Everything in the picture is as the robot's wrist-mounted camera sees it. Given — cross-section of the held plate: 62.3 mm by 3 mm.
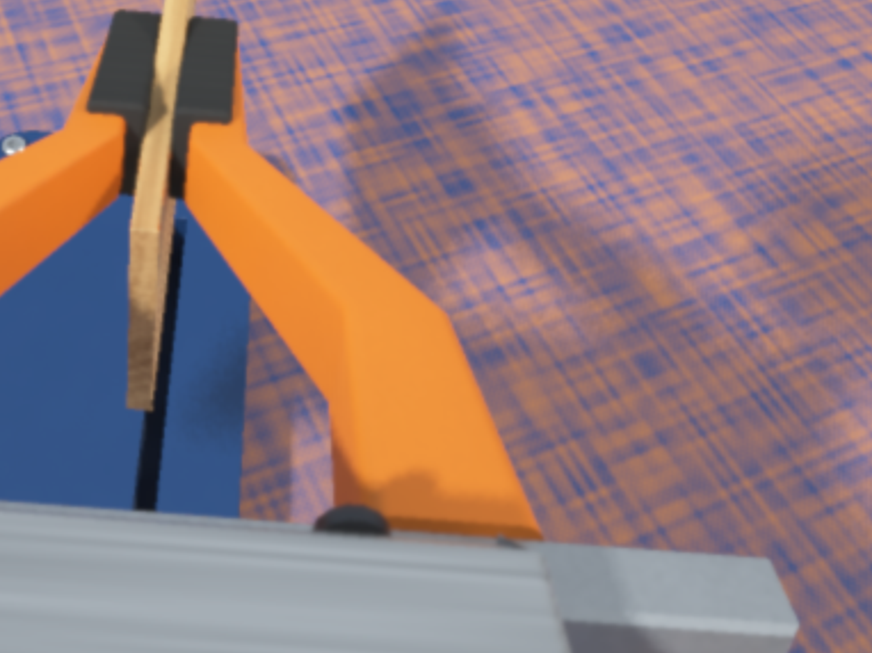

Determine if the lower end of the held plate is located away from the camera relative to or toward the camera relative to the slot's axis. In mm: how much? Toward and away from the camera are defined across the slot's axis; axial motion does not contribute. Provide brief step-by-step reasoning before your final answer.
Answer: Bottom at (163, 213), slot at (161, 362)
Gap along the axis ≈ 44.0 mm
Pushed straight in, it lands at (155, 376)
Its miss has a component of 13.7 px toward the camera
Scale that way ≈ 5.22 px/mm
Offset = 13.7 / 5.22 = 2.6 mm
=> 2.6 mm toward
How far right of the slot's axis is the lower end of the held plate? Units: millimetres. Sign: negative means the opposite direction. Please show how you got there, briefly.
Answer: Bottom at (163, 213), slot at (161, 362)
Gap along the axis ≈ 44.0 mm
Pushed straight in, it lands at (155, 376)
Its miss has a component of 4.4 px left
Scale that way ≈ 5.87 px/mm
Offset = 4.4 / 5.87 = 0.7 mm
=> -0.7
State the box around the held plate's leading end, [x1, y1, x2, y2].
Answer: [126, 63, 191, 411]
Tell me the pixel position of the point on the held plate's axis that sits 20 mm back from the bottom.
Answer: (168, 118)
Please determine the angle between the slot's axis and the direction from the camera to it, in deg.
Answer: 31
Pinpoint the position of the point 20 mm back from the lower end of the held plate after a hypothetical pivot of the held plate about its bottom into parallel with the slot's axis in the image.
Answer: (168, 118)
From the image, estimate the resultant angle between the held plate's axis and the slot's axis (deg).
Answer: 0
